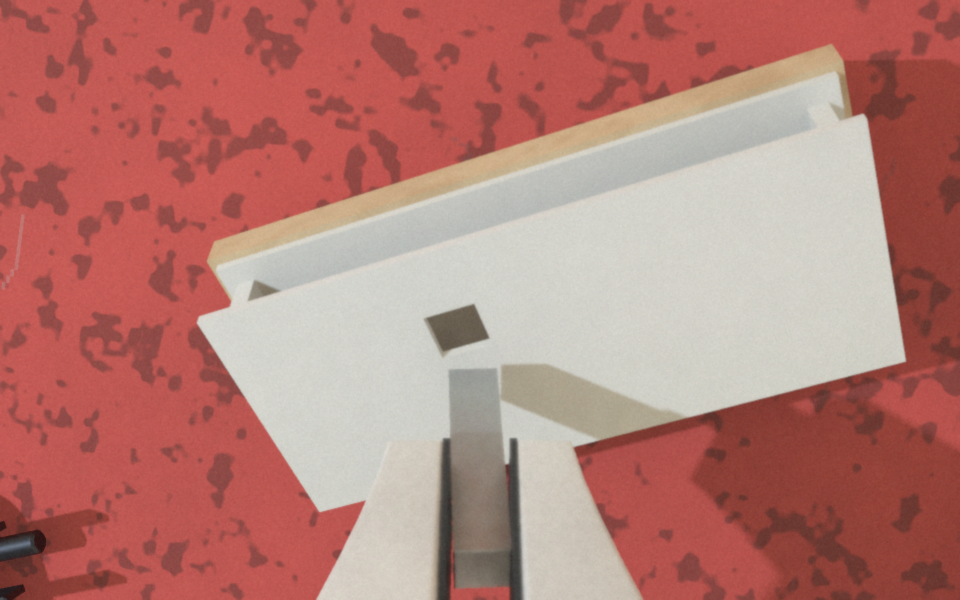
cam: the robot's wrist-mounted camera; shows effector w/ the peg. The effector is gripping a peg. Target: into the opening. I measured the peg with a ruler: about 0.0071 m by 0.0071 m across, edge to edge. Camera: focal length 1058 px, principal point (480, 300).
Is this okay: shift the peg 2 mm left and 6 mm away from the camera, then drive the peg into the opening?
Not yet. That move goes the wrong way. Tilt the peg's back end 2 degrees left, pivoting on its tip. Turn it 20 degrees counterclockwise, as seen from its back end. Move the peg 2 mm left and 6 mm toward the camera. Then guide it straight in.

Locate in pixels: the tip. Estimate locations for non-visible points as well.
(472, 386)

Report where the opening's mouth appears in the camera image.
(458, 331)

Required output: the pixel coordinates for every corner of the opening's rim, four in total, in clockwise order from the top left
(423, 318), (474, 303), (492, 344), (442, 358)

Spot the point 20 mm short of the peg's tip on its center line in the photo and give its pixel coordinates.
(478, 485)

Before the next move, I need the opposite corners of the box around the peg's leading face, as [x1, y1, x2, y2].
[448, 367, 497, 404]

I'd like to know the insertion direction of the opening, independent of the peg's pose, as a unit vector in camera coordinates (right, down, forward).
[0.00, -0.59, 0.81]

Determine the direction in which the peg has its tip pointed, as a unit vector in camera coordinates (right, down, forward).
[-0.04, -0.59, 0.80]

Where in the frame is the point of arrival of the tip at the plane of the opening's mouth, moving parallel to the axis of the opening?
(473, 361)

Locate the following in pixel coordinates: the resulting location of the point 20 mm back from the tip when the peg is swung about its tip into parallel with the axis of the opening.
(471, 484)
